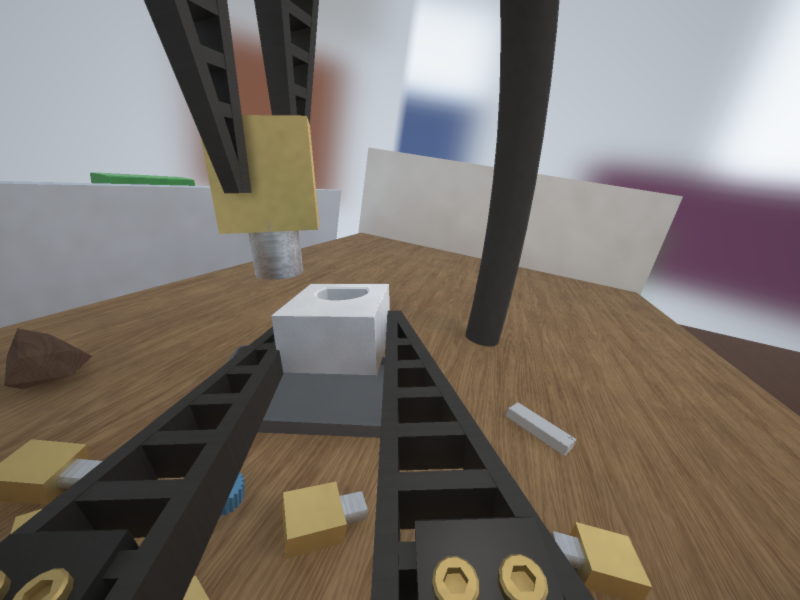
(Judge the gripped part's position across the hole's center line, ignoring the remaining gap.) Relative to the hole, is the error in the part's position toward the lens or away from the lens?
Away from the lens
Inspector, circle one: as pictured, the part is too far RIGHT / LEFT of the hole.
Left
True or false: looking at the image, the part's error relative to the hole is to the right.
False
